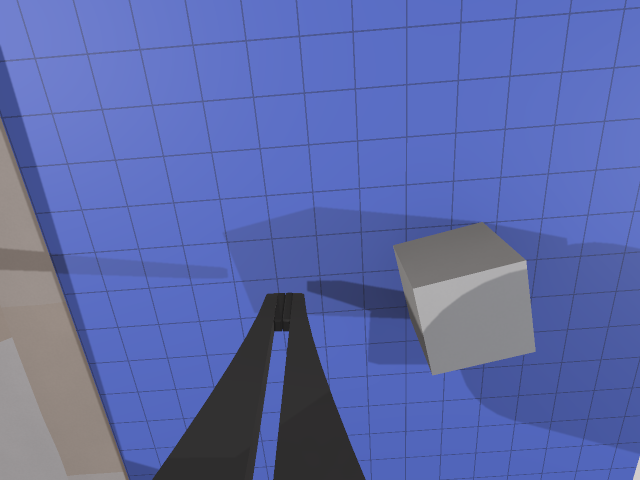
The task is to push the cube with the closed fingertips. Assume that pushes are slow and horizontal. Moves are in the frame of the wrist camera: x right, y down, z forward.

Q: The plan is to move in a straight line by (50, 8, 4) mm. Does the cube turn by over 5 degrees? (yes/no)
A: yes

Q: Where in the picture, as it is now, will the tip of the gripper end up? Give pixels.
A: (426, 318)

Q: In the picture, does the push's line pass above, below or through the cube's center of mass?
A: Below it
